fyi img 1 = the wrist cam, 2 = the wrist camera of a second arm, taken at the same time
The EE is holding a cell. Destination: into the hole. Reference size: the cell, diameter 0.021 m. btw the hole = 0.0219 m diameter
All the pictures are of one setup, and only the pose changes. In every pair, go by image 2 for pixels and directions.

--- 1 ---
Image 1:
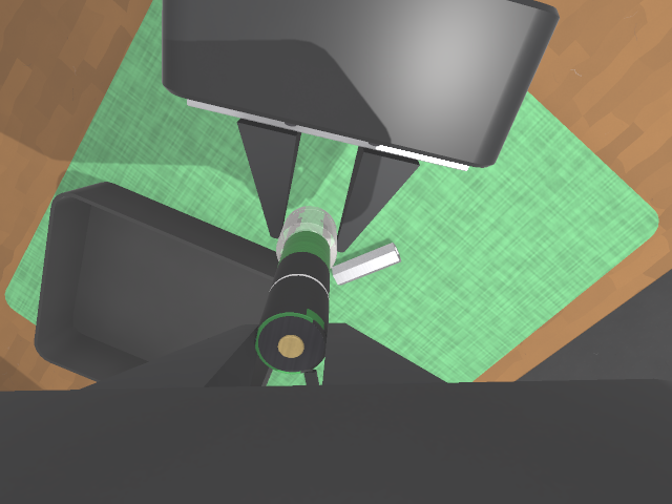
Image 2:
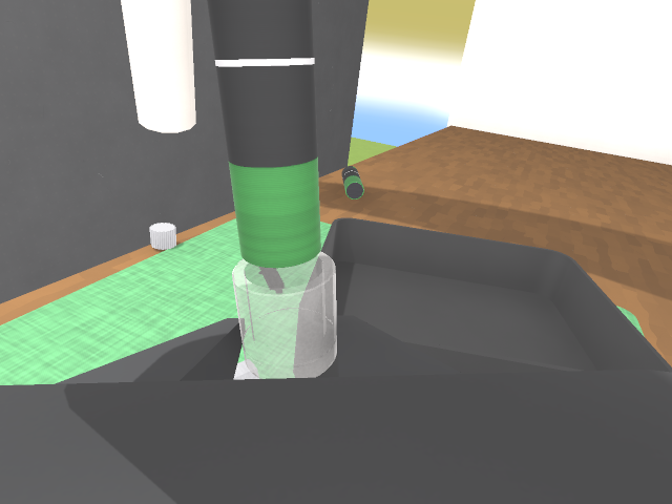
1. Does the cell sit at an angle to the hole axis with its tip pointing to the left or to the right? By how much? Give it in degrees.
0°

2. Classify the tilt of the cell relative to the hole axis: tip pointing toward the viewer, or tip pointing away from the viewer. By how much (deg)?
Toward, 1°

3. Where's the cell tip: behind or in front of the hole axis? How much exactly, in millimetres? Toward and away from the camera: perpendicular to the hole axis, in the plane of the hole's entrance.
In front, 2 mm
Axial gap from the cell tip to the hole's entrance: 6 mm

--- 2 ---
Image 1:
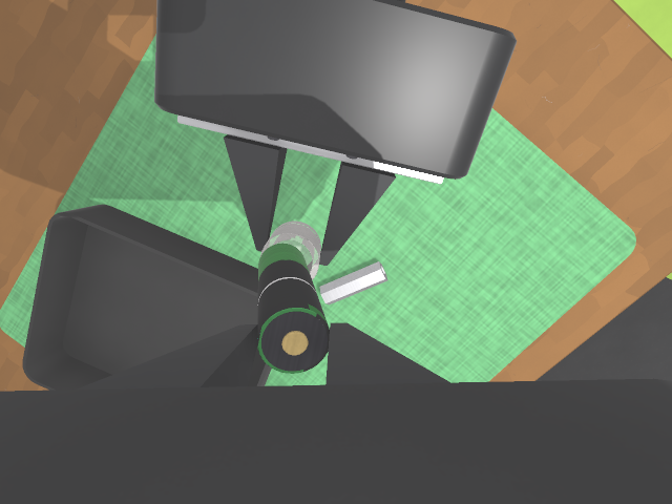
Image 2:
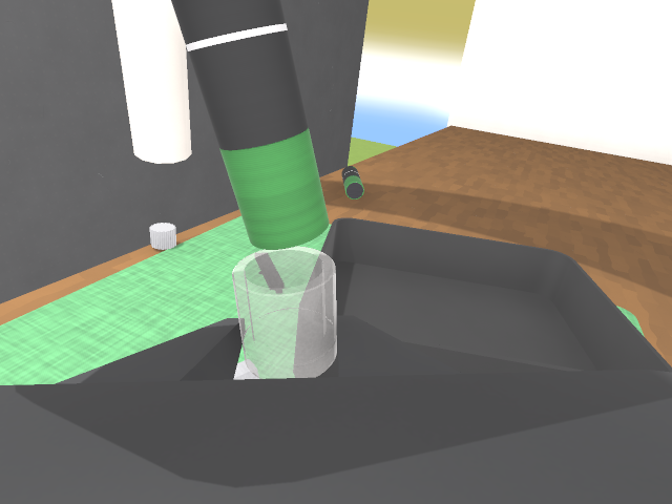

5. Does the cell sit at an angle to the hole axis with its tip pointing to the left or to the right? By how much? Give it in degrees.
Right, 10°

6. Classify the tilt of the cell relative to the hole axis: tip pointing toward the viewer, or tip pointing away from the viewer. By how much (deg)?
0°

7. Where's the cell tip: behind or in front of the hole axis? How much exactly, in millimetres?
In front, 2 mm
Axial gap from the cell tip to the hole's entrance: 12 mm

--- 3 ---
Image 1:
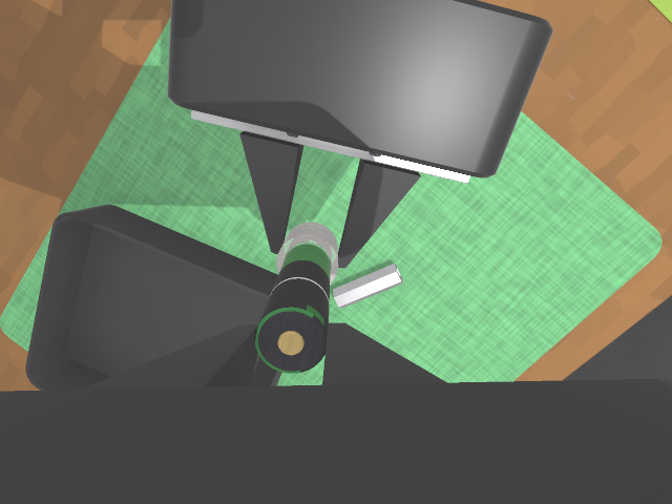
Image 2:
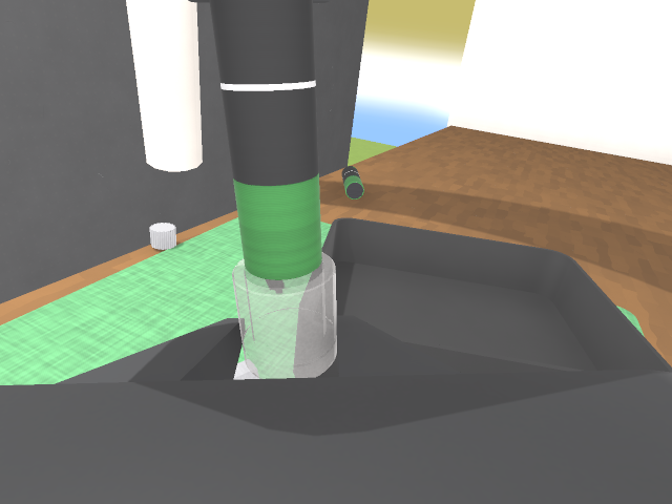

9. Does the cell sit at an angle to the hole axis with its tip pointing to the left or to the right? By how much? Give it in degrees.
0°

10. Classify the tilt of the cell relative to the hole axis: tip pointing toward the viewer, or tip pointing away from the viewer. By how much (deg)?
0°

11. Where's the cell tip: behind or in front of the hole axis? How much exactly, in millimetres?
0 mm
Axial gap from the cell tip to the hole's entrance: 2 mm
